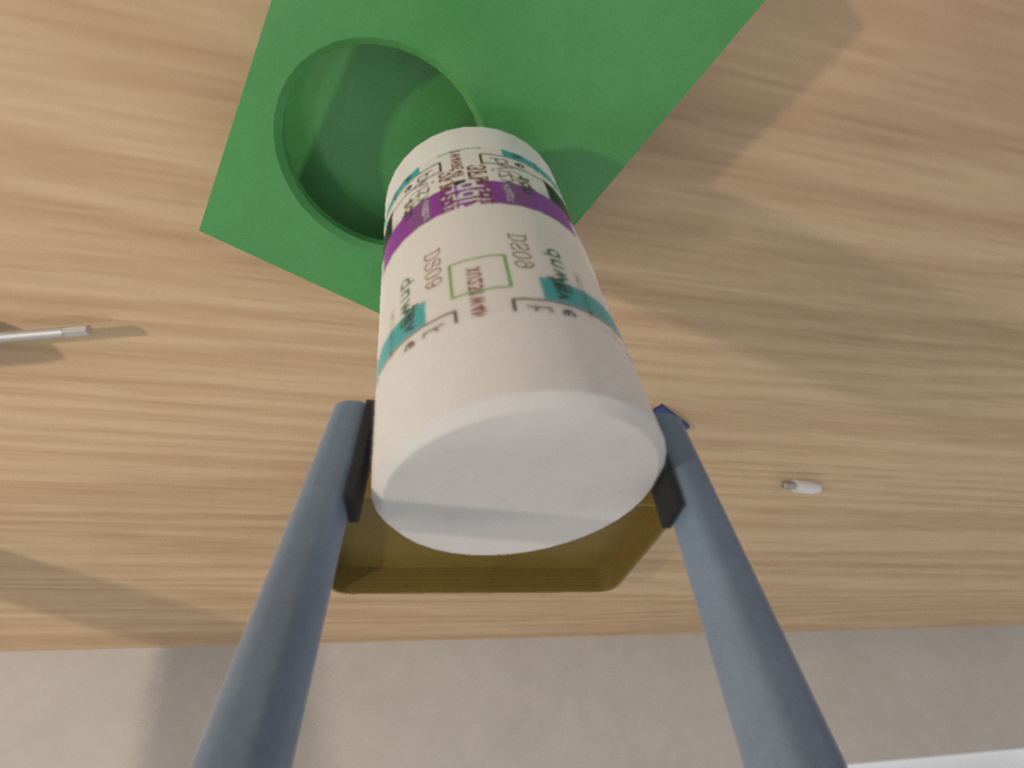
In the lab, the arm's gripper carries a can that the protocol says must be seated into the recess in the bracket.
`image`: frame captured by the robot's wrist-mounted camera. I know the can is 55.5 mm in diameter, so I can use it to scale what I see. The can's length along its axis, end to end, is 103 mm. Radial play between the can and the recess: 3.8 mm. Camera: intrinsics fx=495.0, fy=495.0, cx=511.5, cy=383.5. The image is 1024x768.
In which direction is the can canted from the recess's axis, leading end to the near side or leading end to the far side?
near side
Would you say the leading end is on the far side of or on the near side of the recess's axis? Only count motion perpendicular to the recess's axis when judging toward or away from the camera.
far side
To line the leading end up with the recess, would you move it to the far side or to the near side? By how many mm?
7 mm to the near side
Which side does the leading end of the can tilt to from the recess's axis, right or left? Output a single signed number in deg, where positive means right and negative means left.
-4
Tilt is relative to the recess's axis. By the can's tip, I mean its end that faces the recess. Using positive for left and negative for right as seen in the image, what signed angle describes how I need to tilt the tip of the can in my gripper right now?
-4°
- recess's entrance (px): [385, 161]
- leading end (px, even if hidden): [473, 214]
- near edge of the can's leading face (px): [485, 132]
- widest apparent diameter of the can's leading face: 160 px
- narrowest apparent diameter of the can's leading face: 147 px
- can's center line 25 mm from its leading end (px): [481, 258]
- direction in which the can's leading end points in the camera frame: [-0.14, -0.74, 0.66]
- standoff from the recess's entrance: 14 mm
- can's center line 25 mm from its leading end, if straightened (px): [476, 255]
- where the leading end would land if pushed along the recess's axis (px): [472, 195]
